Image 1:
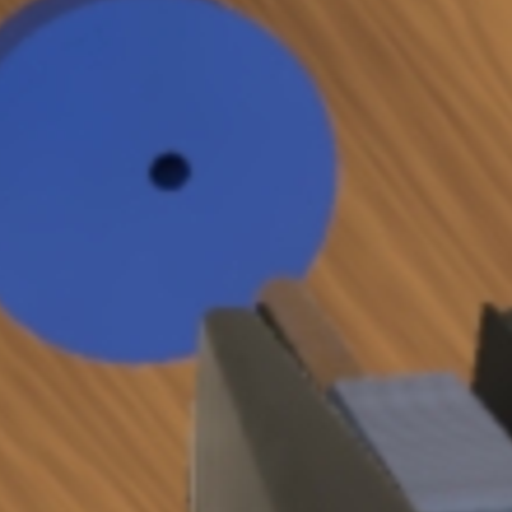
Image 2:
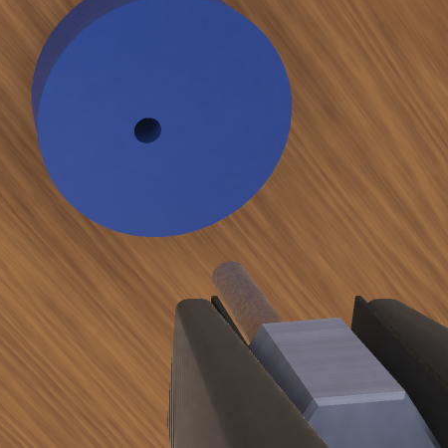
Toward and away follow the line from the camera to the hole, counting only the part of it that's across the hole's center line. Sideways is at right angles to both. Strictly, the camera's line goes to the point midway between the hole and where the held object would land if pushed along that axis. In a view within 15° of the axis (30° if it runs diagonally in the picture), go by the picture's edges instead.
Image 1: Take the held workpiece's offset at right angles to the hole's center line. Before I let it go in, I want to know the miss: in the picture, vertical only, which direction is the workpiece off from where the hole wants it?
Up
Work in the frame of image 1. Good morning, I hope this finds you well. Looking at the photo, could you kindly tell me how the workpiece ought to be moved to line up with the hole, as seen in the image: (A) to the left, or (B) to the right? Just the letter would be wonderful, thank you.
B
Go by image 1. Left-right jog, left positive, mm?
-1.4 mm
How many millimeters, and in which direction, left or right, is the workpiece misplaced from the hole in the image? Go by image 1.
1.4 mm, left
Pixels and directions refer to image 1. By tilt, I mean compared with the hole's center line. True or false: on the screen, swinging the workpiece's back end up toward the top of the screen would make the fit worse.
False
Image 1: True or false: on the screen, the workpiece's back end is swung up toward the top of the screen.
False
